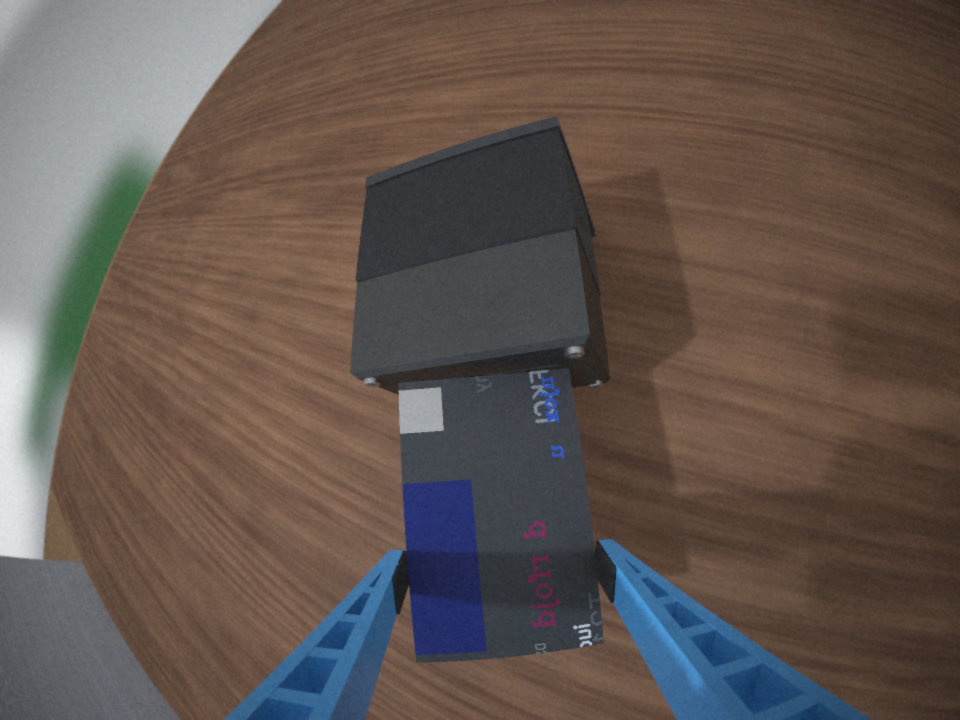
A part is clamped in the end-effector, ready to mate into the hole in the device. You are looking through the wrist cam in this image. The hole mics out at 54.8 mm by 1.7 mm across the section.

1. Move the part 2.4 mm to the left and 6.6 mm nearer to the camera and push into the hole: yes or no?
No. That move goes the wrong way. Swing the part's rear end 3 degrees to the left and 5 degrees further from the camera, pivoting on its leading end. Twist it 22 degrees anticlockwise, as seen from its rear end. Move the part 2.4 mm to the left and 6.6 mm further from the camera. Then slide it straight in.
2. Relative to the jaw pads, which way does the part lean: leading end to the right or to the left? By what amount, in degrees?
left, 3 degrees
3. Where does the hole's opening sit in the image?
(476, 376)
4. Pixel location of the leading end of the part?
(484, 375)
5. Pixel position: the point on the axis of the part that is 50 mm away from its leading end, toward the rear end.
(499, 538)
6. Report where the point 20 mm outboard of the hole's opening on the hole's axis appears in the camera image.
(478, 436)
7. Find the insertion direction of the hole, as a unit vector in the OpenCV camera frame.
[-0.03, -0.95, 0.31]
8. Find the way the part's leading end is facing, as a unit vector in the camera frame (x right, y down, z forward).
[-0.09, -0.92, 0.38]
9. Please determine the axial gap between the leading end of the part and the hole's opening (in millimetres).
1.8 mm
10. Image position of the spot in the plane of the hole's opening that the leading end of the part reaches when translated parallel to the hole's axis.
(483, 370)
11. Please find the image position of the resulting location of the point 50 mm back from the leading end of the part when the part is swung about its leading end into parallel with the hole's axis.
(489, 538)
